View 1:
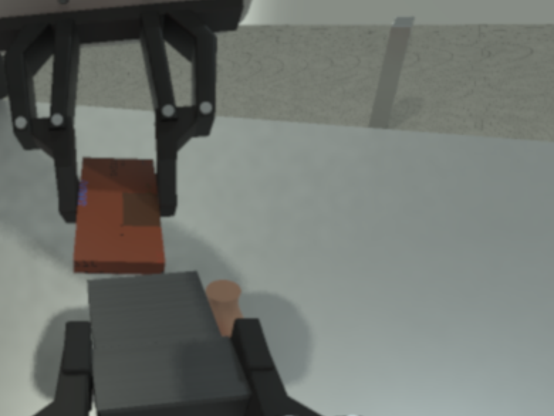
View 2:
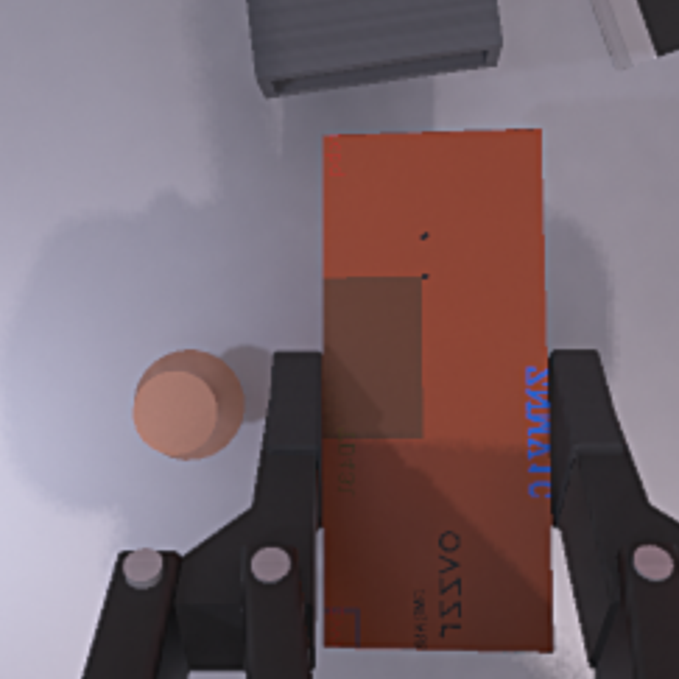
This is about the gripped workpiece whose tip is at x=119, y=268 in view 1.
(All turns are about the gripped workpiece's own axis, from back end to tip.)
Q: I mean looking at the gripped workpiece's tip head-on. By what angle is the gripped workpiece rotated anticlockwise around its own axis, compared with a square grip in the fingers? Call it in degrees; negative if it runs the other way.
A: -6
